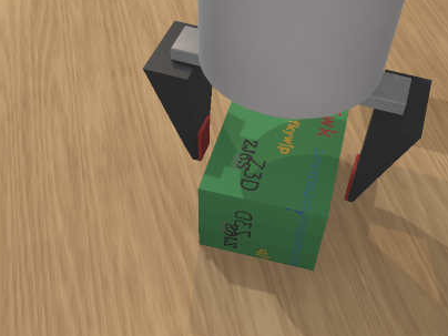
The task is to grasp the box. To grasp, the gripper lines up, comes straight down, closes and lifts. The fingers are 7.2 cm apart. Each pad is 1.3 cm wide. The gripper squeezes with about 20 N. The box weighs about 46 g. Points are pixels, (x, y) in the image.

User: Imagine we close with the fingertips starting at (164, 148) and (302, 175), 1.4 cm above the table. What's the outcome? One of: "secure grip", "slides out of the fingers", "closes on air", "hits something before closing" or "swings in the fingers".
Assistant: hits something before closing
